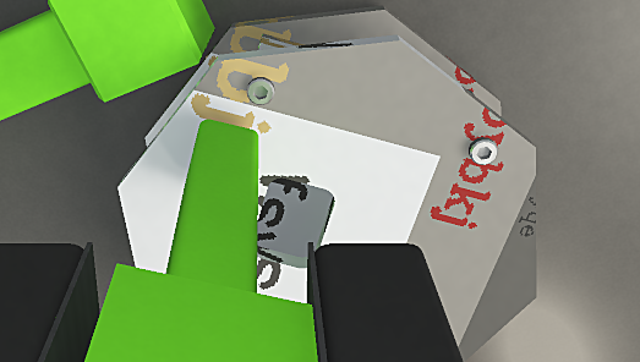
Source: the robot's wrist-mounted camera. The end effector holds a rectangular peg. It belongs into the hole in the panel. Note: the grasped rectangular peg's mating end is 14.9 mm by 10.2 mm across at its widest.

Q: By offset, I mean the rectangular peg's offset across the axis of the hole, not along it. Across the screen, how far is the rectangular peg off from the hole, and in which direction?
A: 13.8 mm to the left
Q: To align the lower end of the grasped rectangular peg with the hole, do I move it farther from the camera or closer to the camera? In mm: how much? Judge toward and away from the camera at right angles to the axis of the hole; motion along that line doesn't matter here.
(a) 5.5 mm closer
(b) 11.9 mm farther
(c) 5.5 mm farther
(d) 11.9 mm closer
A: b
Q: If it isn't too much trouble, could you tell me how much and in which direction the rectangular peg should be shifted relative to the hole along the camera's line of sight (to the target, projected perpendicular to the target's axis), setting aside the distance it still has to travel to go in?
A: 11.9 mm away from the camera
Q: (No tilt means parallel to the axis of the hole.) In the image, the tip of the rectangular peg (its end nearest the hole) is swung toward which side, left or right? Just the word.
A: left
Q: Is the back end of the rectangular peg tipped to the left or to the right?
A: right
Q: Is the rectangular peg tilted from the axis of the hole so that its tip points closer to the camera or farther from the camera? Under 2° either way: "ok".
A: ok
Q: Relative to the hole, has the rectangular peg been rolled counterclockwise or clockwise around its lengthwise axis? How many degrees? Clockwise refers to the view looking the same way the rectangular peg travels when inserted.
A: 0°
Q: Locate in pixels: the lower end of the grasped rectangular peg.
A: [221, 162]
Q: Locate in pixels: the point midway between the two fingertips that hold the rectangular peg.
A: [203, 316]
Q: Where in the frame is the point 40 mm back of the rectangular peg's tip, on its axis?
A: [201, 318]
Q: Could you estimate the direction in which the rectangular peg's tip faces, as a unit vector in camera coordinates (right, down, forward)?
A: [0.00, -0.37, 0.93]
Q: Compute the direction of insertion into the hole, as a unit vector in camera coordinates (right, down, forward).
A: [0.06, -0.34, 0.94]
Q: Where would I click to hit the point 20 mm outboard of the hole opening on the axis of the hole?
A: [289, 291]
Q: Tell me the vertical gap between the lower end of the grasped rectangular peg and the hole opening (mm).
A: 3.2 mm
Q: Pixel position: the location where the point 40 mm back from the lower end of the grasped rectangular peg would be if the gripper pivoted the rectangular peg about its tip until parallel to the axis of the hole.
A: [182, 309]
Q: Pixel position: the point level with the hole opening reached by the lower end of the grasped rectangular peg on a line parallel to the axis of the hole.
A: [223, 154]
